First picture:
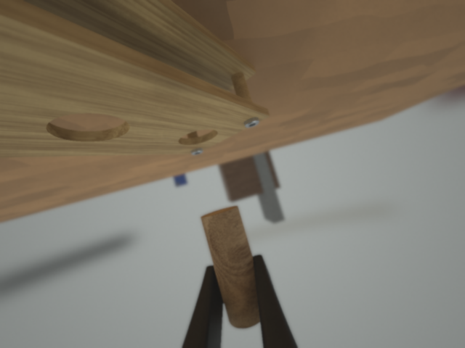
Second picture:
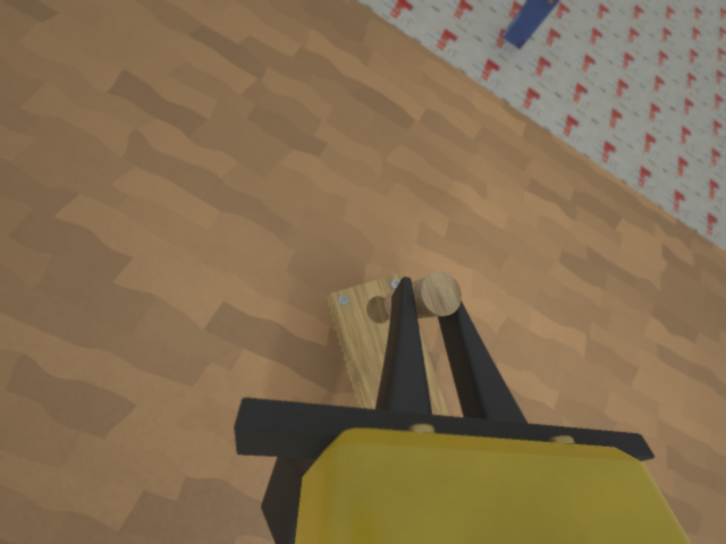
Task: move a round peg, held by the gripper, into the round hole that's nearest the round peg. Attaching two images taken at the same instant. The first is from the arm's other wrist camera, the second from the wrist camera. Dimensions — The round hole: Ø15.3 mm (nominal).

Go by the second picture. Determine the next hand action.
It's lined up and straight, so guide it straight in.
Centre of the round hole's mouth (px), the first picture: (198, 137)
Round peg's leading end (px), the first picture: (219, 211)
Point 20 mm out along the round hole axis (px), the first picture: (212, 187)
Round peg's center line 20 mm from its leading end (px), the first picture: (234, 264)
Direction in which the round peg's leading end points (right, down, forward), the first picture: [-0.28, -0.96, 0.08]
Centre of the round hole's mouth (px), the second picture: (379, 309)
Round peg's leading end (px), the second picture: (399, 304)
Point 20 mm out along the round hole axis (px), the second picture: (392, 306)
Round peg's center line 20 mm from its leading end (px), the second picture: (418, 299)
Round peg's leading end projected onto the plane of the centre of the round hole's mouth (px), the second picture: (379, 309)
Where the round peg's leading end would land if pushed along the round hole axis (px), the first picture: (198, 137)
